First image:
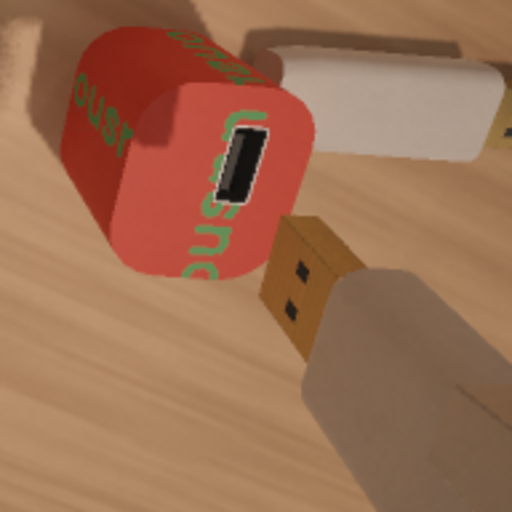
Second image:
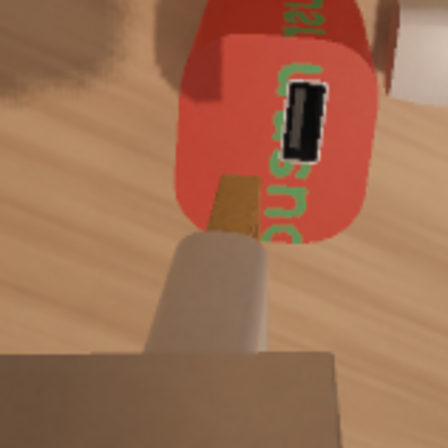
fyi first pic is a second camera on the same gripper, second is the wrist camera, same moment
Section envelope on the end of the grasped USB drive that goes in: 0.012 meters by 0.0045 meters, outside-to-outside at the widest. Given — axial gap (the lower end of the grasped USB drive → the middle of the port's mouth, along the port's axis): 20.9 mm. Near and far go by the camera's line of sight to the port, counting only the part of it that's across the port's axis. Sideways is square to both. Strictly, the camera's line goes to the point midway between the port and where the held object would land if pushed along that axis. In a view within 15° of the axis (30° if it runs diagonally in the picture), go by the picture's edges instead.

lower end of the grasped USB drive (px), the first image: (287, 256)
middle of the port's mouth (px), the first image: (240, 165)
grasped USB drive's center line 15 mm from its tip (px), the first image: (378, 365)
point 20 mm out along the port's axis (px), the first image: (338, 256)
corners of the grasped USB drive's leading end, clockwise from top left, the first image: (279, 212), (318, 215), (294, 298), (256, 296)
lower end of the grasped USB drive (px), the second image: (241, 218)
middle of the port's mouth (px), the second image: (303, 122)
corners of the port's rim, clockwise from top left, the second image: (289, 81), (326, 84), (316, 162), (281, 159)
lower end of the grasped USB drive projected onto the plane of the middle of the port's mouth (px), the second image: (252, 117)
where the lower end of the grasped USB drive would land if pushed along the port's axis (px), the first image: (194, 161)

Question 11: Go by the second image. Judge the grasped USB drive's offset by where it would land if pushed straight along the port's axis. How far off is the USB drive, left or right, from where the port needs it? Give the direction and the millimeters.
7.2 mm left

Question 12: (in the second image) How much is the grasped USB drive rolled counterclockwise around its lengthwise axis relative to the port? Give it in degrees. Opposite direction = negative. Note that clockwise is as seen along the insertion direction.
3.9

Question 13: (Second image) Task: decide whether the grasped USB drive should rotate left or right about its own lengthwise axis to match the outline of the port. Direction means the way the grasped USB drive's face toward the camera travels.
right

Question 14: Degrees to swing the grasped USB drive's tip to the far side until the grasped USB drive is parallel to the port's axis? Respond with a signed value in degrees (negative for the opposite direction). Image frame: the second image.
1.7

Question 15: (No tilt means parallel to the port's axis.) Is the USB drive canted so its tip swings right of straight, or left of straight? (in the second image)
Right

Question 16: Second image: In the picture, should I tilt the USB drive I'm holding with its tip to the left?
Yes
